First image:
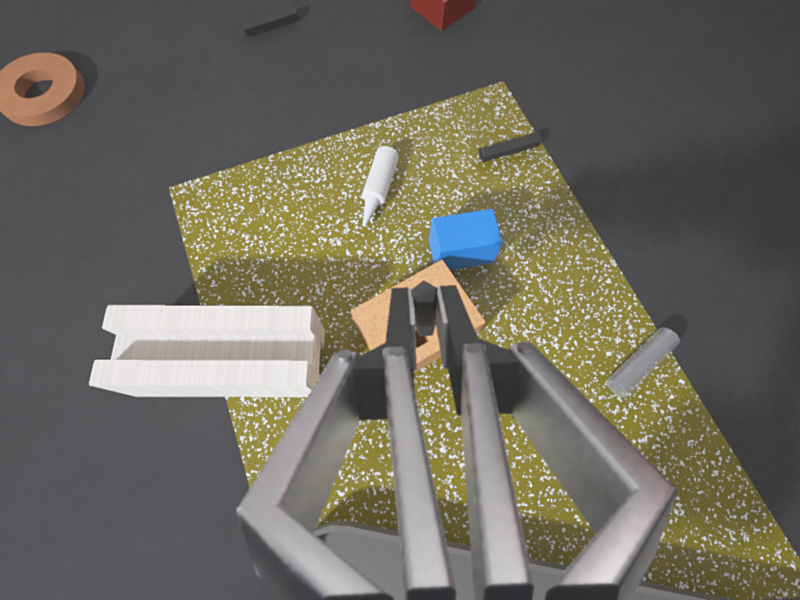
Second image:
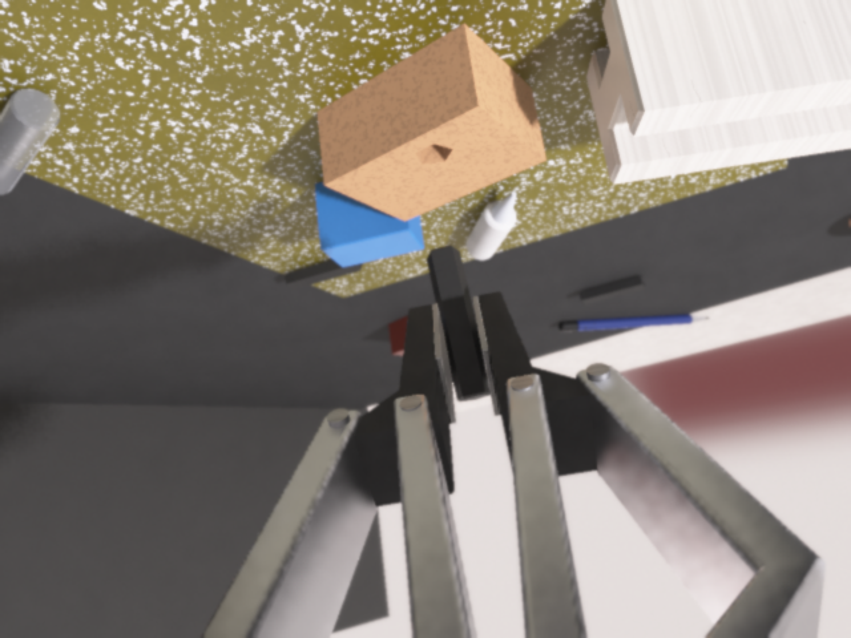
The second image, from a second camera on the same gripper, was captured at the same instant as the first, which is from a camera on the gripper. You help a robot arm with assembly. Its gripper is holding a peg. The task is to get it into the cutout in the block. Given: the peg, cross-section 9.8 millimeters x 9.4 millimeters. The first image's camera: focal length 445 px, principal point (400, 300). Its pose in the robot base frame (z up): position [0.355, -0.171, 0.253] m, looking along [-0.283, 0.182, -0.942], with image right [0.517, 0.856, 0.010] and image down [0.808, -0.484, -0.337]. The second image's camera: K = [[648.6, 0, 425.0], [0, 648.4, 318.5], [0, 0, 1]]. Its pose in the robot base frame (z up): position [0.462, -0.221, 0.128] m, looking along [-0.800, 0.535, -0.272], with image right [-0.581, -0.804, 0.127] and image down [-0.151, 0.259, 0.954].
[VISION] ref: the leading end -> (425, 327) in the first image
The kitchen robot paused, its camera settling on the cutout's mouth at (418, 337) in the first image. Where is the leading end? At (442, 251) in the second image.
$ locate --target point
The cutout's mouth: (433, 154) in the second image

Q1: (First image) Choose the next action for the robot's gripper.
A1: Swing the peg's rear end 4 deg right, pivoting on its leading end. Twist it 29 deg counterclockwise, as seen from its rear end. Move the peg 1.7 mm left and 4.4 mm up in the image. Then guide it straight in.
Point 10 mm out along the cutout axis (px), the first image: (419, 331)
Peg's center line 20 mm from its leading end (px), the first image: (425, 312)
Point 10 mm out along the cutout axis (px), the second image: (438, 184)
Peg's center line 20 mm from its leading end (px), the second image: (457, 318)
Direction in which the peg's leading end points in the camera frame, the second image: [-0.20, -0.95, 0.26]
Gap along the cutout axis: 33.3 mm
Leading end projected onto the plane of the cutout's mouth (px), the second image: (427, 147)
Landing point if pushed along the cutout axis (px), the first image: (421, 345)
